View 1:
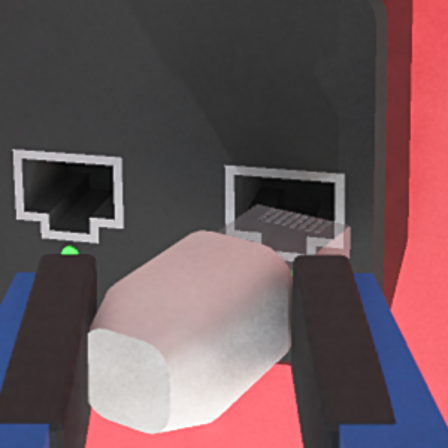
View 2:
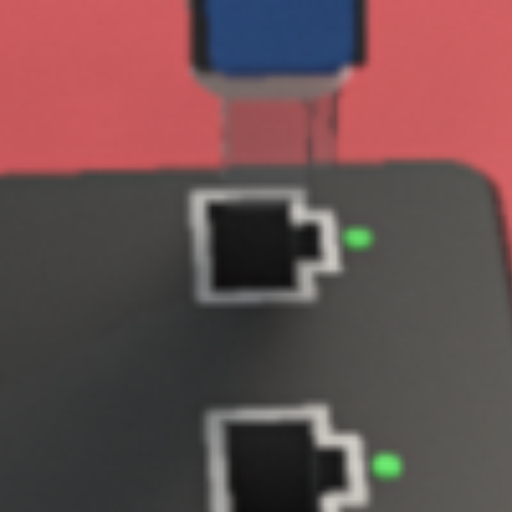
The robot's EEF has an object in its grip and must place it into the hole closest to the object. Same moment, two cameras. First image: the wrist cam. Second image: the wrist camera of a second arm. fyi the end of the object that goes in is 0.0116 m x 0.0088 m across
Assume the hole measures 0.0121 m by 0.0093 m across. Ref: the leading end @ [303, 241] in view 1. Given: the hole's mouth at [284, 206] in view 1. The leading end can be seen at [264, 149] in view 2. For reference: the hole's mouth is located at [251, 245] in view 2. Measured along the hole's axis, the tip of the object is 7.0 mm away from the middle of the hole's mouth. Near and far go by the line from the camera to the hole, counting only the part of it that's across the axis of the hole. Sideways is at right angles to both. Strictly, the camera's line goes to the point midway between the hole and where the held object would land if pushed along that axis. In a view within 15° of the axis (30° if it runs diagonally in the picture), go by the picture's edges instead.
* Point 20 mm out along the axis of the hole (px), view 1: [246, 277]
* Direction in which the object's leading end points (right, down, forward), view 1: [0.52, -0.19, 0.83]
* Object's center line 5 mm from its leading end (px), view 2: [265, 111]
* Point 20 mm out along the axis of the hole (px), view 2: [252, 43]
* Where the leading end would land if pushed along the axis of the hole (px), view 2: [263, 217]
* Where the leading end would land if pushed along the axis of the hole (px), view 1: [313, 218]

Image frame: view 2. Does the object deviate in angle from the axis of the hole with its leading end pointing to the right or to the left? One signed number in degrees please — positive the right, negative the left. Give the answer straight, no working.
-1

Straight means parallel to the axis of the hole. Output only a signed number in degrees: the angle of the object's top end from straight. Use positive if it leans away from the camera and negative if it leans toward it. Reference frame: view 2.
-16

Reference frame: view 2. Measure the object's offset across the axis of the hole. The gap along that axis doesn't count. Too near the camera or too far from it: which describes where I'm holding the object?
Too far from it.

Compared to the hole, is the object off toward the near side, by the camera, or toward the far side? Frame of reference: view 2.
Toward the far side, 3.6 mm.
